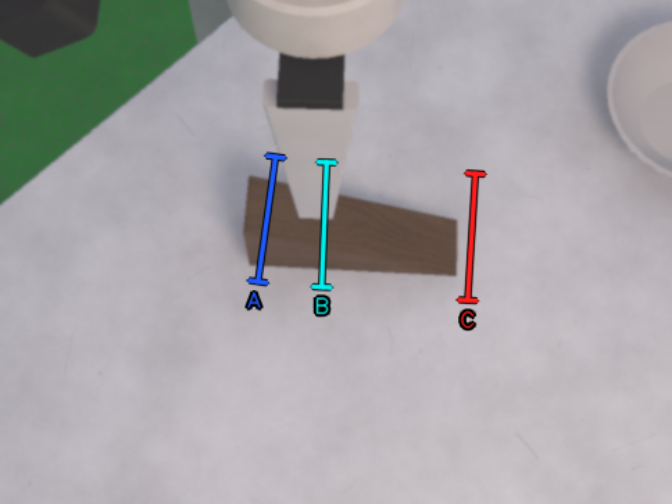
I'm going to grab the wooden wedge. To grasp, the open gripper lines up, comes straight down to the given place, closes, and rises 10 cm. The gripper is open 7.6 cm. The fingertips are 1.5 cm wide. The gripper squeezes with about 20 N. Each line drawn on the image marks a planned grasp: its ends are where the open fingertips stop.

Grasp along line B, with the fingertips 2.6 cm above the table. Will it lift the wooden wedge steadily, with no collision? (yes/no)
yes
